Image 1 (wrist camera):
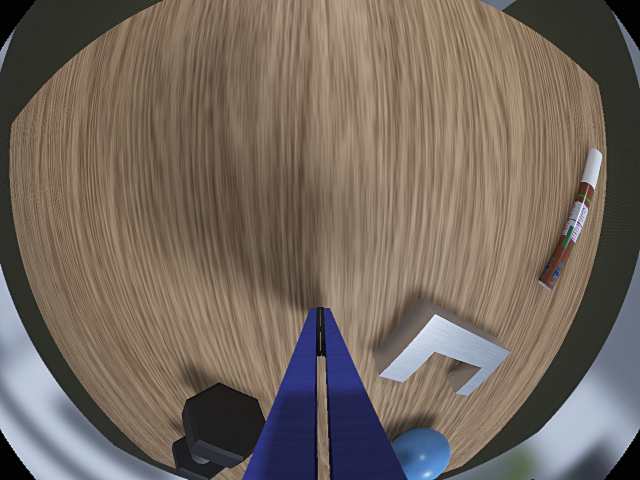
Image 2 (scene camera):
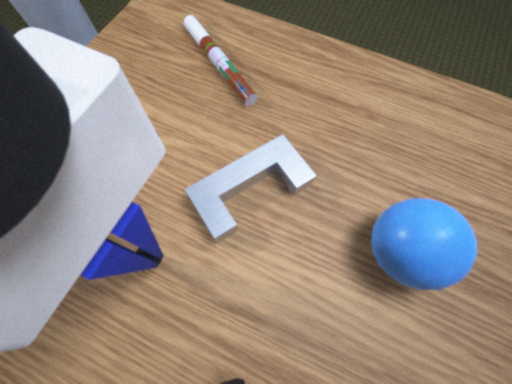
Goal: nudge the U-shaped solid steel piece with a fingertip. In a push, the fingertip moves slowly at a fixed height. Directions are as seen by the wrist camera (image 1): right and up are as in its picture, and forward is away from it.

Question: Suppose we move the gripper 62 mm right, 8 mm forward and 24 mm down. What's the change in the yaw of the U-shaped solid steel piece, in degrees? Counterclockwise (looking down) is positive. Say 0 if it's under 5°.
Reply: 0

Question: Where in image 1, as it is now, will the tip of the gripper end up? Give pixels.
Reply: (415, 341)

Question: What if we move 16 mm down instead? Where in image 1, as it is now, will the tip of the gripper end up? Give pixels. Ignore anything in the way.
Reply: (320, 340)
